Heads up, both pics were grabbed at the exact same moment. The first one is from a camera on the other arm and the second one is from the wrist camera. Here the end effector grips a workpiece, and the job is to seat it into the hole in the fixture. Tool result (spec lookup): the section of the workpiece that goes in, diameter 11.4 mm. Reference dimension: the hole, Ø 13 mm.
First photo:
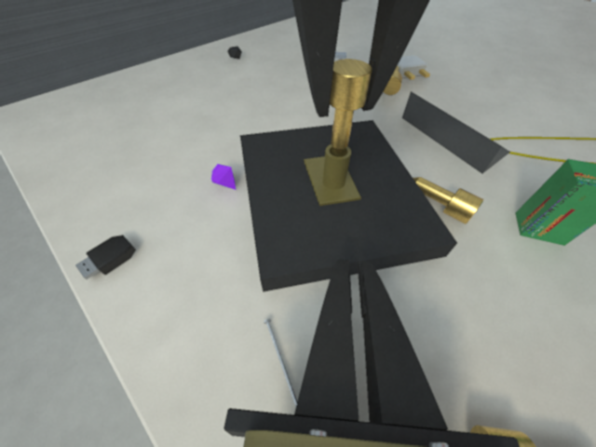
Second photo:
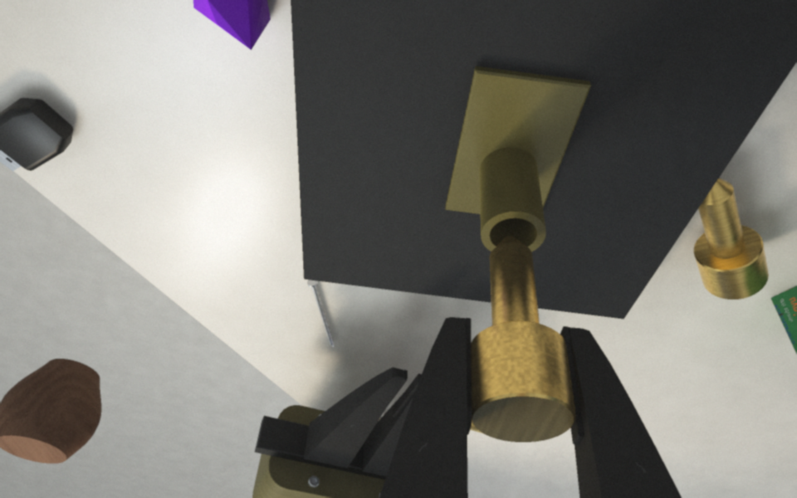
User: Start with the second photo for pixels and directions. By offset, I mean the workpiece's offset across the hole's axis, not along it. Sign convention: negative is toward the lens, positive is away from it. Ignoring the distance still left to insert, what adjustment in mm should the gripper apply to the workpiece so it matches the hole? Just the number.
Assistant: -1.3
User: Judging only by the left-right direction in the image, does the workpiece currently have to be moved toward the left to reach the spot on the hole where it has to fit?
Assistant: No
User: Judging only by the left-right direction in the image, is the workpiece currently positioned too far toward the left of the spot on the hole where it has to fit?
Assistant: Yes
